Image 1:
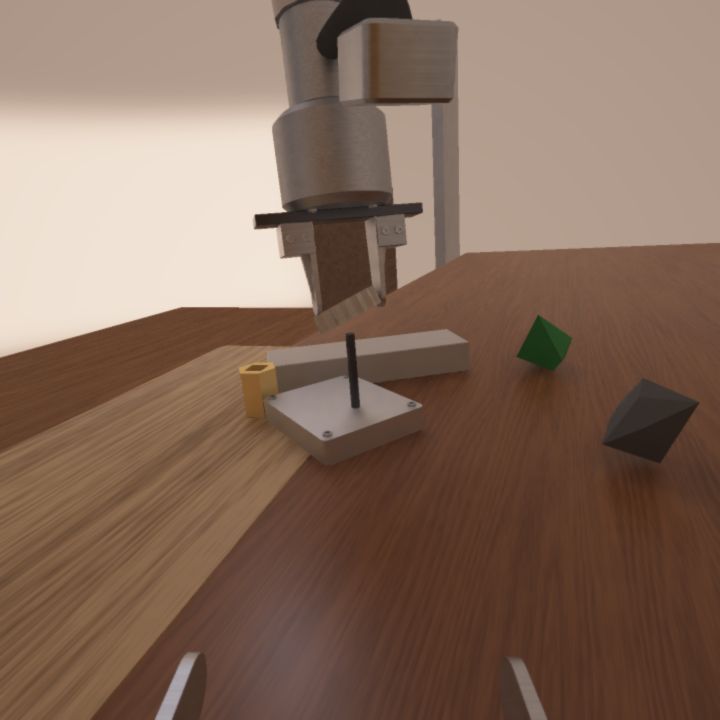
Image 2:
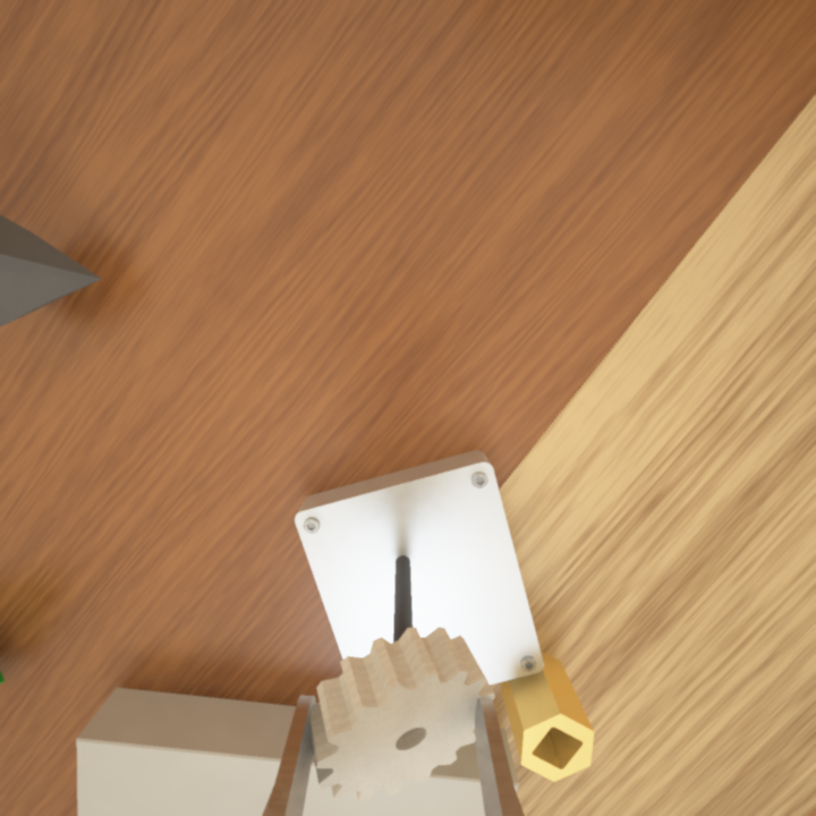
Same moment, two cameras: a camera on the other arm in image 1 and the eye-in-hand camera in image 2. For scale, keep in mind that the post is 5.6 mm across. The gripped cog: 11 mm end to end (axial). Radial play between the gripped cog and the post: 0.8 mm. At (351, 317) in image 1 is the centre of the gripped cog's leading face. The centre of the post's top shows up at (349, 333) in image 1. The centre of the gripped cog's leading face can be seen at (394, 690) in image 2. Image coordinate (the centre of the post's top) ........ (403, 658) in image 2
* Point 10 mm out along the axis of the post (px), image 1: (348, 317)
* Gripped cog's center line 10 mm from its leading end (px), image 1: (343, 302)
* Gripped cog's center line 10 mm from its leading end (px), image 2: (409, 734)
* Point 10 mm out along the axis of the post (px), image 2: (403, 689)
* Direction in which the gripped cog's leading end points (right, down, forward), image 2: [-0.35, -0.42, 0.84]
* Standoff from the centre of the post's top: 0.9 cm
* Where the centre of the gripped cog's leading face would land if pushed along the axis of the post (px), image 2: (394, 662)
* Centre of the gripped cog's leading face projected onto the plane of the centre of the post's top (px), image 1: (352, 332)
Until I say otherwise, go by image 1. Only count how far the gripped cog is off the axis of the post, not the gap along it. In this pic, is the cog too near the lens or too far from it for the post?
Too far
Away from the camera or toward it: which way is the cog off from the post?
away
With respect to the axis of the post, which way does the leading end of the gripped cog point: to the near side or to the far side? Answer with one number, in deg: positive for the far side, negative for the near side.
-10
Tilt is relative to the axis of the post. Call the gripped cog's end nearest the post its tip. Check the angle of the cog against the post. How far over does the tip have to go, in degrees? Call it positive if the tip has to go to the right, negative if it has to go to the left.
-24°
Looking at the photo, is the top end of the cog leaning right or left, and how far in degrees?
Left, 24°
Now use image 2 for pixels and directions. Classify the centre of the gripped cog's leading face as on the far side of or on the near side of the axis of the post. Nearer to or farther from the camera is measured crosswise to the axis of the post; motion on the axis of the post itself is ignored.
Far side
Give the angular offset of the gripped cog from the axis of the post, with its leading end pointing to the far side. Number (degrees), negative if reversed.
-16
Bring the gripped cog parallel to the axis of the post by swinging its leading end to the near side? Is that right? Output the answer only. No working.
No
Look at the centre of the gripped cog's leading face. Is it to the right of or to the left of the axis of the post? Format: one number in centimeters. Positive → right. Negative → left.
-0.2
